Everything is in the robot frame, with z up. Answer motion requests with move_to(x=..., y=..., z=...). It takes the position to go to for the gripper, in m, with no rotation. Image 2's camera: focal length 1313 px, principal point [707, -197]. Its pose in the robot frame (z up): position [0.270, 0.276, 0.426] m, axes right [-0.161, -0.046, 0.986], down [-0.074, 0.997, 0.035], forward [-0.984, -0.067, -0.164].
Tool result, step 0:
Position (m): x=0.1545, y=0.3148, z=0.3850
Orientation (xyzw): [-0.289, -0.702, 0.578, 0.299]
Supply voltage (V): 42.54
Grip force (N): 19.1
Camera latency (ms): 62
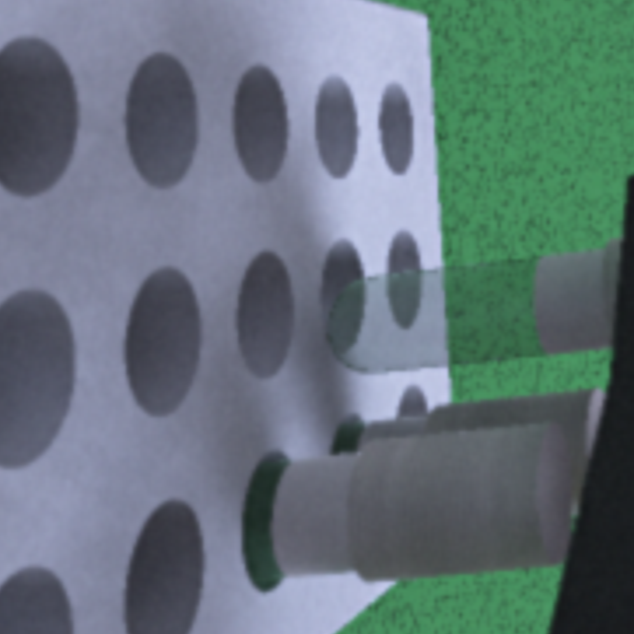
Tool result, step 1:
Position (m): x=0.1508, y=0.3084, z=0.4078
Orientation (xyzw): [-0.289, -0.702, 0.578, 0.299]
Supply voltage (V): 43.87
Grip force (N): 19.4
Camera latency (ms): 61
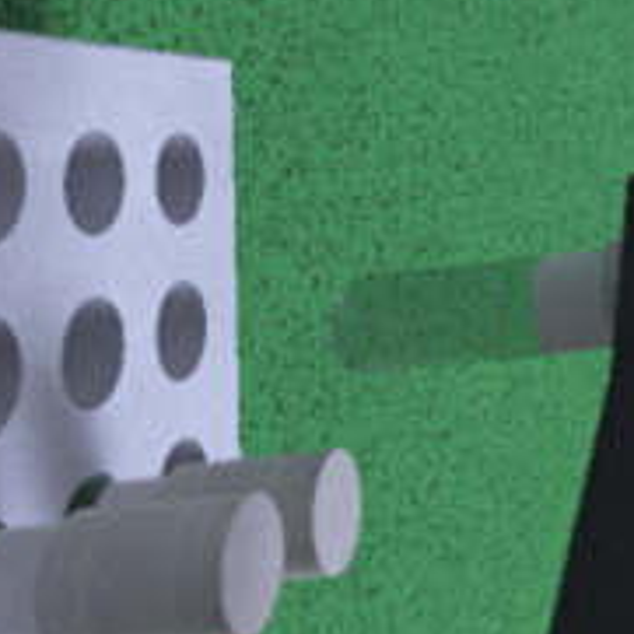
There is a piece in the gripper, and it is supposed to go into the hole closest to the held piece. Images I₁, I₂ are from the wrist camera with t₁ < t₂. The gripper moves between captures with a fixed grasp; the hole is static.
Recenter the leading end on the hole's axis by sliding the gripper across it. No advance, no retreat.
move_to(x=0.1501, y=0.3083, z=0.4078)

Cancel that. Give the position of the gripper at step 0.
x=0.1545, y=0.3148, z=0.3850

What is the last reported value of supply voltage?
43.87 V

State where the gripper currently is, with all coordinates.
x=0.1508, y=0.3084, z=0.4078
